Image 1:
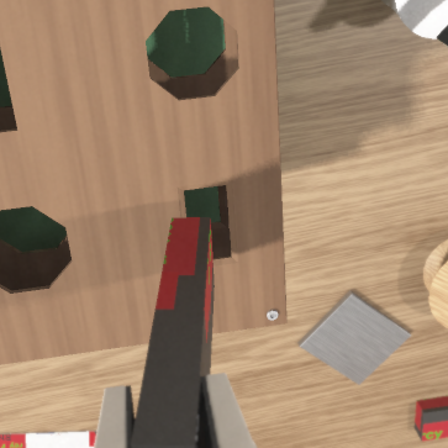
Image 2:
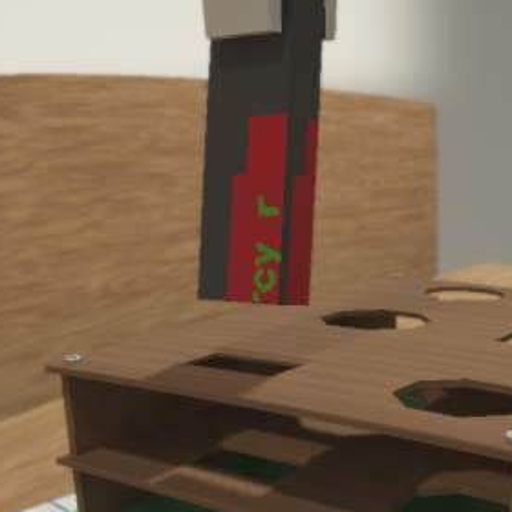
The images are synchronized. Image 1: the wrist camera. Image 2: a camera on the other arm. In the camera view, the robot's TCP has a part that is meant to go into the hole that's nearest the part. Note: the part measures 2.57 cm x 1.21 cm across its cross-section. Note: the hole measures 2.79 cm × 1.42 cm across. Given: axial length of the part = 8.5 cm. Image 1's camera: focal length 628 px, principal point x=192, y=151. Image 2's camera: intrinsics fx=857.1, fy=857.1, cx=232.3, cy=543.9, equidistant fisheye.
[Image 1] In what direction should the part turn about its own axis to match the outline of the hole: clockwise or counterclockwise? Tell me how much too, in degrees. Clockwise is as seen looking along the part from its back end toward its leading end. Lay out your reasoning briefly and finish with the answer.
Across its leading end, its midline runs from x=174, y=252 to x=212, y=252
Matched to the hole, that would run from x=174, y=253 to x=212, y=251
So it's rolled about 2° clockwise
So: counterclockwise, 2 degrees
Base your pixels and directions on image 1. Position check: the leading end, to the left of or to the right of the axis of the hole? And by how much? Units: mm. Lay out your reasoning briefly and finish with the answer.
Leading end at x=193, y=252, hole at x=208, y=226
Gap along the axis ≈ 13.3 mm
Pushed straight in, it lands at x=189, y=231
Its miss has a component of 20.3 px left
Scale that way ≈ 2.97 px/mm
Offset = 20.3 / 2.97 = 6.8 mm
So: left, 6.8 mm
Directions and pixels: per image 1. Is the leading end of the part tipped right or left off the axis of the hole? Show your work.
Leading end at x=193, y=252
50 mm back along its center line: x=181, y=364
If it were straight, that would be at x=216, y=358
The difference has a component of 35.1 px left
At about 4.1 px/mm, that's 35.1 / 4.1 = 8.6 mm
Its back end leans asin(8.6 / 50) = 10° that way, so its leading end points right
So: right
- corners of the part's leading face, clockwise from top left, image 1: x=171, y=217, x=210, y=216, x=214, y=285, x=177, y=286
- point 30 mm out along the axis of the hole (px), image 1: x=222, y=275
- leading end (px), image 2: x=252, y=302
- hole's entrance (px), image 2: x=241, y=360
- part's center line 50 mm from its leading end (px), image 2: x=262, y=103
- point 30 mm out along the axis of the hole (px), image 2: x=235, y=237
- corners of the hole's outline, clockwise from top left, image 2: x=179, y=360, x=217, y=349, x=305, y=361, x=268, y=374
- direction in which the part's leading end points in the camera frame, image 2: [-0.05, 0.95, 0.30]
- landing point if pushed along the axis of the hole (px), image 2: x=254, y=354
